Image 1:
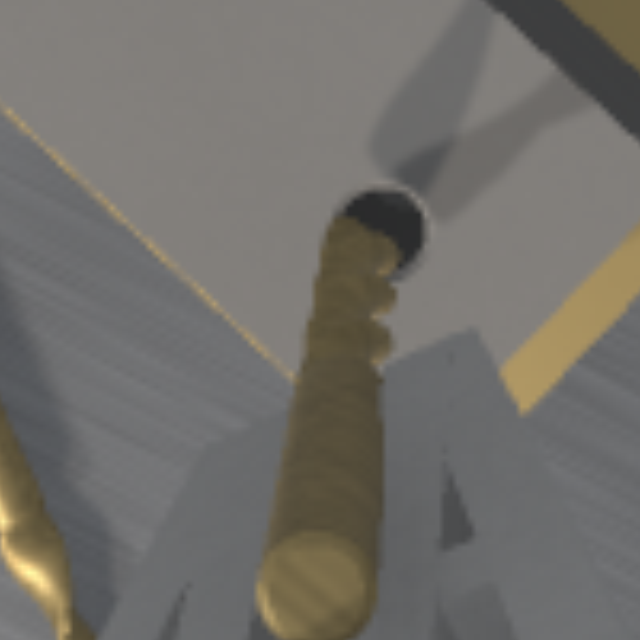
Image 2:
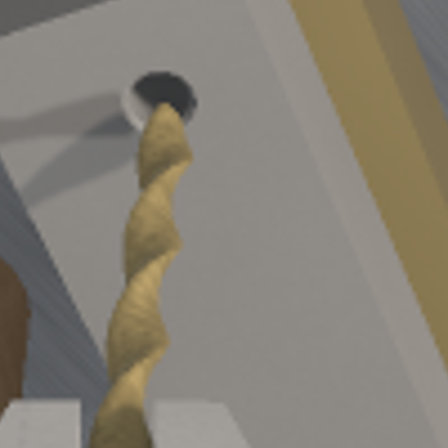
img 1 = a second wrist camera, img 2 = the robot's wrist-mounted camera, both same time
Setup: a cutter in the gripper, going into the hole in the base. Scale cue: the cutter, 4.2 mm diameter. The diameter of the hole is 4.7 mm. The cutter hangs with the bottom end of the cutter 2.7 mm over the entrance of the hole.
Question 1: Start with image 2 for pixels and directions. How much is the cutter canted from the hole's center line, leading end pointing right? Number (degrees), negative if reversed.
5

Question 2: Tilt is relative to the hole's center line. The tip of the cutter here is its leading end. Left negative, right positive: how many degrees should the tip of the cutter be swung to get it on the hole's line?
-5°

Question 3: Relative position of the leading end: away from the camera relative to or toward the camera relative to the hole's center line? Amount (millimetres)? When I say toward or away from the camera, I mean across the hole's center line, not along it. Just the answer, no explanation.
away, 0.3 mm

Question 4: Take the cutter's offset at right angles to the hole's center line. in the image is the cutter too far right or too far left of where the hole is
too far right

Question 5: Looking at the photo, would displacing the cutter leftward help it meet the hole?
Yes

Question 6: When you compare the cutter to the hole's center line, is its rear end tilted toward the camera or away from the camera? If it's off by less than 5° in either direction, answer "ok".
ok

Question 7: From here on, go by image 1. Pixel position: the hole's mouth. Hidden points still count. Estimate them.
x=382, y=231

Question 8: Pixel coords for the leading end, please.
x=361, y=245

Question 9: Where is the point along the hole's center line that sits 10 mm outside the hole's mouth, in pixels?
x=364, y=277

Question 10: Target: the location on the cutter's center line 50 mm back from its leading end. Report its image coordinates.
x=329, y=491

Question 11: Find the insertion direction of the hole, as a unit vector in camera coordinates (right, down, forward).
[0.09, -0.05, 0.99]

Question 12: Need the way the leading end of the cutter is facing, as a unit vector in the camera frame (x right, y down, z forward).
[0.02, 0.00, 1.00]

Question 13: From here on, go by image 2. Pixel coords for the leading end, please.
x=170, y=125

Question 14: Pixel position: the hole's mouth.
x=159, y=103

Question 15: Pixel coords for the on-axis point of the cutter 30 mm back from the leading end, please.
x=130, y=390

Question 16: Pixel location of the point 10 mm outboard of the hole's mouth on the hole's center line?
x=158, y=178

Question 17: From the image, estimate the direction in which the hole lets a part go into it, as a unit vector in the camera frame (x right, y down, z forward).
[0.01, -0.46, 0.89]

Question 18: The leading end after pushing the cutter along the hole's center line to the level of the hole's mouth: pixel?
x=170, y=106

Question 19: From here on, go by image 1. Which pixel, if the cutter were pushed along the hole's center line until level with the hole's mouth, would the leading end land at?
x=366, y=234
